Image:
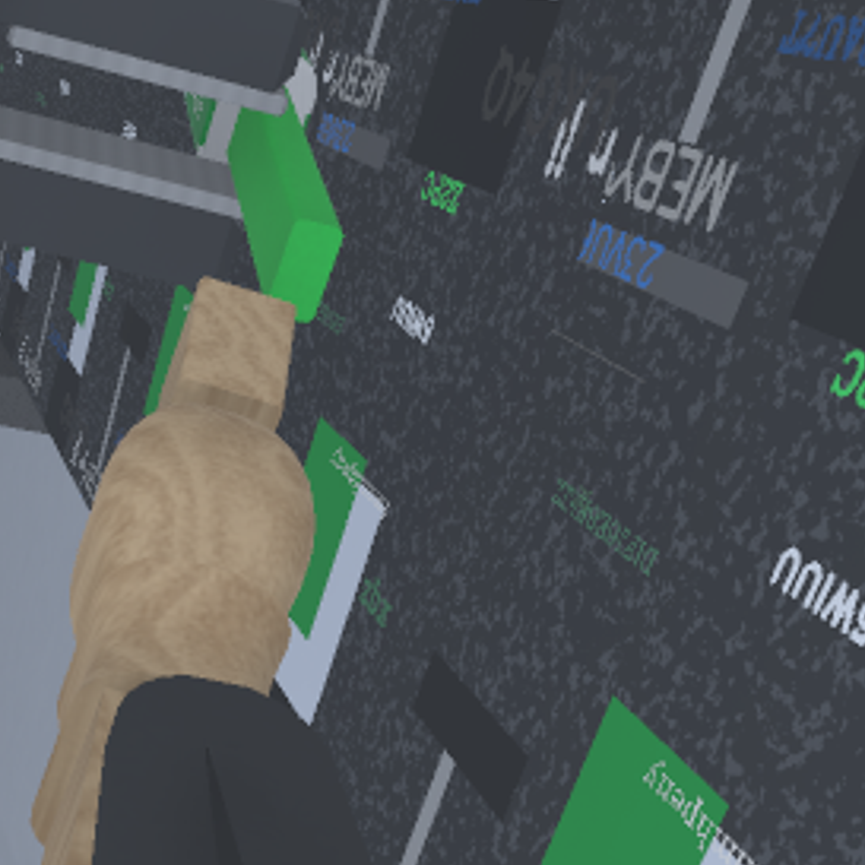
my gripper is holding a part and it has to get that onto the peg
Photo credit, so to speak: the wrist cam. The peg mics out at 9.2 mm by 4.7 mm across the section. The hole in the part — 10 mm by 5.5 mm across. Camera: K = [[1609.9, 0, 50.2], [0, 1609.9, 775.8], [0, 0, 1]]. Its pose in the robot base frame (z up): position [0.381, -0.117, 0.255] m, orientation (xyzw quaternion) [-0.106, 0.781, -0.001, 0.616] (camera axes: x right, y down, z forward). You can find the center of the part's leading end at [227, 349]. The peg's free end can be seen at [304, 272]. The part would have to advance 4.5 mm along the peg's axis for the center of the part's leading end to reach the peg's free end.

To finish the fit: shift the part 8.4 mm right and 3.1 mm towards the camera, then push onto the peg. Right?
No. Tilt the part's back end 13° right and 7° towards the camera, pivoting on its leading end. Then make that move, and guide it straight on.
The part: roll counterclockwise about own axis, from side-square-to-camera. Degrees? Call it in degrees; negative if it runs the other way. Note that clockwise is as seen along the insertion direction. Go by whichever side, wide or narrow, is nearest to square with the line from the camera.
-9
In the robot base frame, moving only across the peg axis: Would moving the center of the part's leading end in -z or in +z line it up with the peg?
-z
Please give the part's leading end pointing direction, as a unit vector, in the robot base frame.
[0.70, -0.68, -0.22]
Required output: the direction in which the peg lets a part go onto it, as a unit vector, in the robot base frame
[0.85, -0.52, -0.10]
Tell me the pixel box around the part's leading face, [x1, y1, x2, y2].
[159, 273, 298, 420]
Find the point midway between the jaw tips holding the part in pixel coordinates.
[162, 826]
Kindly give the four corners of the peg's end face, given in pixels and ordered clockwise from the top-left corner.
[296, 217], [346, 230], [311, 324], [263, 312]
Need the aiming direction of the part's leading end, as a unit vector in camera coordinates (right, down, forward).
[0.17, -0.75, 0.64]
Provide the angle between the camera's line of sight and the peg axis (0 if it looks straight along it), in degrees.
23°
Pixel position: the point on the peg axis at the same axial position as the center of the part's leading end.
[310, 291]
